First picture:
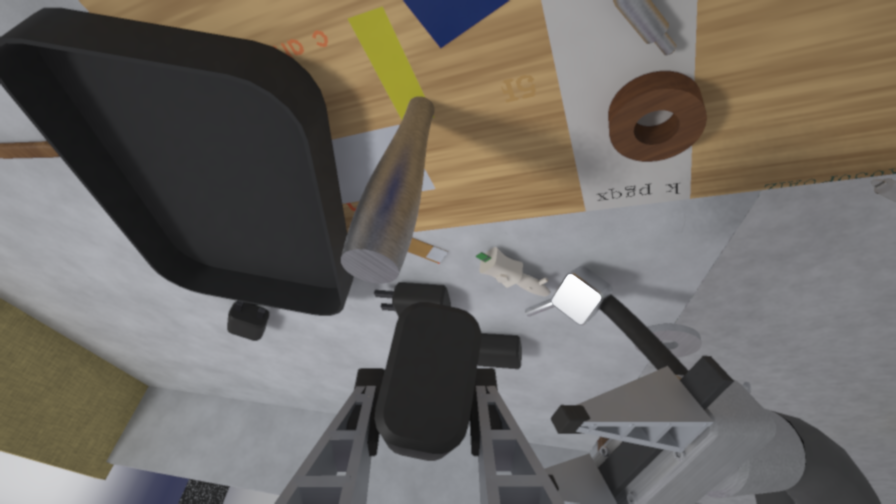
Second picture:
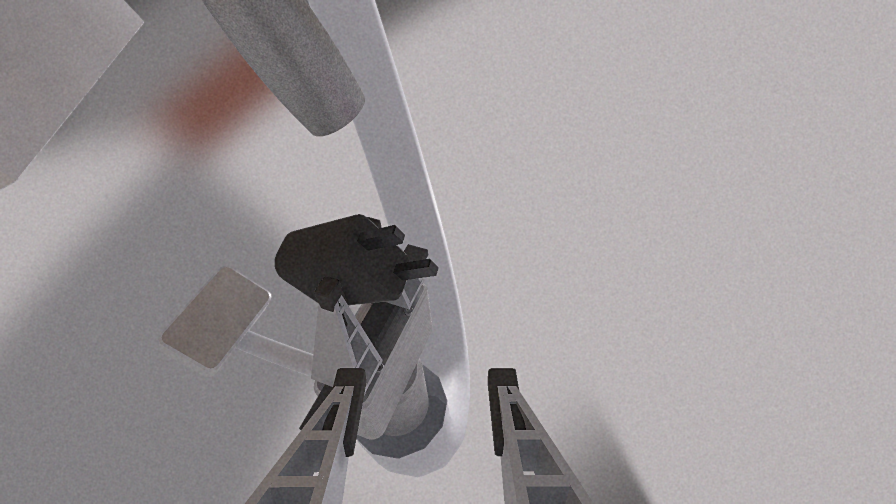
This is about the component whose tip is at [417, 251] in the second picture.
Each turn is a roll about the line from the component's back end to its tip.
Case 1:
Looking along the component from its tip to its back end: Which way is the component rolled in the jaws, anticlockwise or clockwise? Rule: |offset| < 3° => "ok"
Anticlockwise
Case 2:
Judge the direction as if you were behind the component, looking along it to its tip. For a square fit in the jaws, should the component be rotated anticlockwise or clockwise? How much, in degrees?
10.4° anticlockwise
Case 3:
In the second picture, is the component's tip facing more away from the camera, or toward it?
Toward
